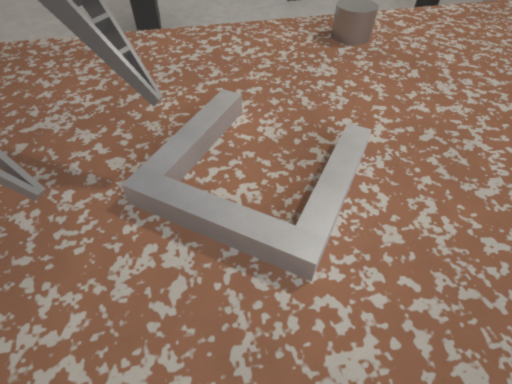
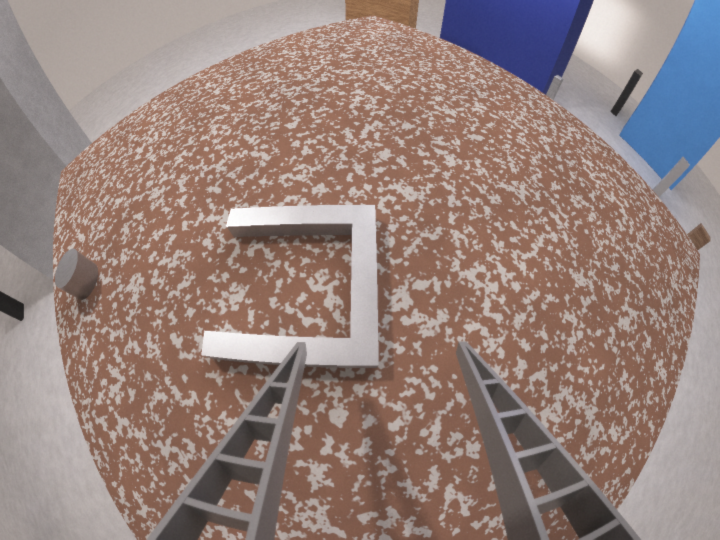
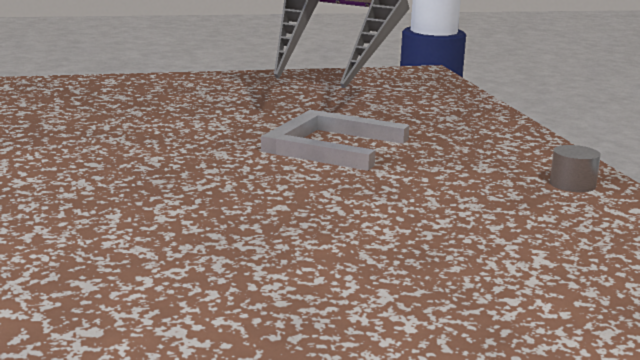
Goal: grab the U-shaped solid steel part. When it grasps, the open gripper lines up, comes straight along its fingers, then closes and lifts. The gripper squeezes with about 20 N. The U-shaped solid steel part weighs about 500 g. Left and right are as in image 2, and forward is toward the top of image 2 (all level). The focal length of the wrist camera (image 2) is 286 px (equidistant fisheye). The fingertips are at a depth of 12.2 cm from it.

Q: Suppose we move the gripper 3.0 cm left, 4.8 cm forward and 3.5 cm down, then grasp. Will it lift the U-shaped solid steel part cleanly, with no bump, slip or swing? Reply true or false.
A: true
